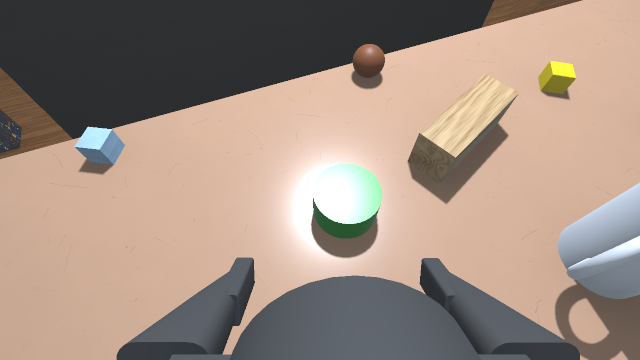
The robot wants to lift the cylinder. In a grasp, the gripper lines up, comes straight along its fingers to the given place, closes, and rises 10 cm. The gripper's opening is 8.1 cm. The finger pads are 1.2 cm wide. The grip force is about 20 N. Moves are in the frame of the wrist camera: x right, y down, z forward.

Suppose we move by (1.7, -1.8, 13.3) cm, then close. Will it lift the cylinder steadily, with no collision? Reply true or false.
true

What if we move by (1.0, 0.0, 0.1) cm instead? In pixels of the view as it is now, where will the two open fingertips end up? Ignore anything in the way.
(274, 270) and (439, 270)

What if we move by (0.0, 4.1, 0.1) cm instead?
(254, 354) and (419, 354)

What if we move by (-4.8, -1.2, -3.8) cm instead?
(103, 267) and (323, 267)

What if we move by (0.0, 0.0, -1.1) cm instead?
(249, 277) and (427, 278)
